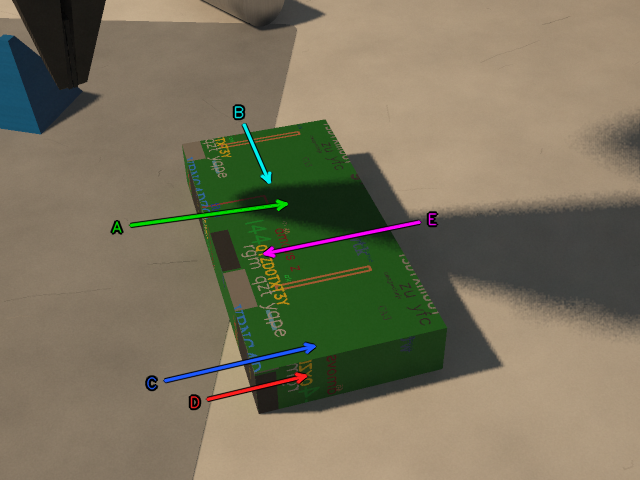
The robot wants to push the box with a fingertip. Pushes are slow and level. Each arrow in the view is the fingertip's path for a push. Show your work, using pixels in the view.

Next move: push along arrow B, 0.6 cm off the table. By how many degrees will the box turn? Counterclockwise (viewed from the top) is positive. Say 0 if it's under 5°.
Center of mass: (297, 243)
Path: (244, 124) to (269, 181)
Looking along the push, its line passes 0.1 cm left of the center of mass.
That leaves almost no lever to turn it.
Answer: 0
